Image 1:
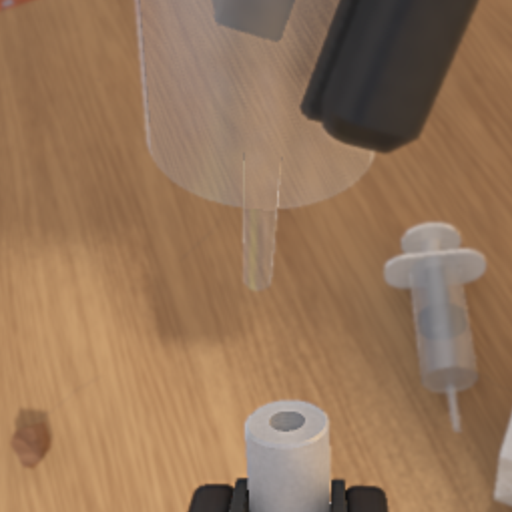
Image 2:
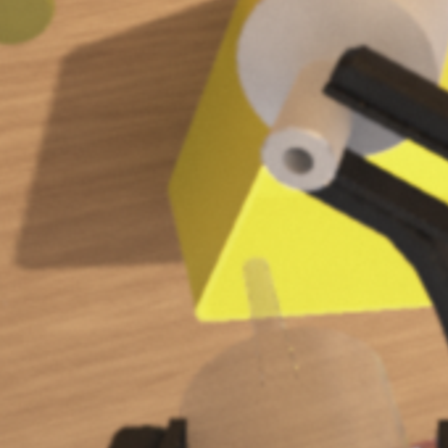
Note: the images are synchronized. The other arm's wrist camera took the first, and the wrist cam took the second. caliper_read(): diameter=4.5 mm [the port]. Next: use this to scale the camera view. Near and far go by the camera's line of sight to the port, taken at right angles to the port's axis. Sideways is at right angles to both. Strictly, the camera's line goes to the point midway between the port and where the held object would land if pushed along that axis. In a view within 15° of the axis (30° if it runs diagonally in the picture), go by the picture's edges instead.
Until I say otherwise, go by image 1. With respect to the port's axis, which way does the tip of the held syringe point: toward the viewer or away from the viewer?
Away
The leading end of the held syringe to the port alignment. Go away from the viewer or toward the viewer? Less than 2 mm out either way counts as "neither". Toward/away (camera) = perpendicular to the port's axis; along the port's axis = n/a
neither
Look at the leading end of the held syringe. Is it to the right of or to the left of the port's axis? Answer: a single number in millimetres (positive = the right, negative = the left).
-2.8
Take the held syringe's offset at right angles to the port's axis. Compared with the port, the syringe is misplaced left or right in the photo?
Left
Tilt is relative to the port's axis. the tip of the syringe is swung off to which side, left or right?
left
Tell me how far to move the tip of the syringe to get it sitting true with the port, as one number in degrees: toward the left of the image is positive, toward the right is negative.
-3.7°
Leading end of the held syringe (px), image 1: (257, 280)
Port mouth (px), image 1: (287, 421)
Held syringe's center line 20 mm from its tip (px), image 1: (262, 142)
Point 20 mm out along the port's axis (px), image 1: (281, 272)
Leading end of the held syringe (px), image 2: (255, 266)
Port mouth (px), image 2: (298, 161)
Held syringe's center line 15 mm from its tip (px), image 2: (275, 358)
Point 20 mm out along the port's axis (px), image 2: (257, 253)
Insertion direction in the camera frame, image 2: [0.19, -0.51, 0.84]
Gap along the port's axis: 19.2 mm
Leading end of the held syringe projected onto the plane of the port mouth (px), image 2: (293, 176)
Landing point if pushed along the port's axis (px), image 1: (264, 423)
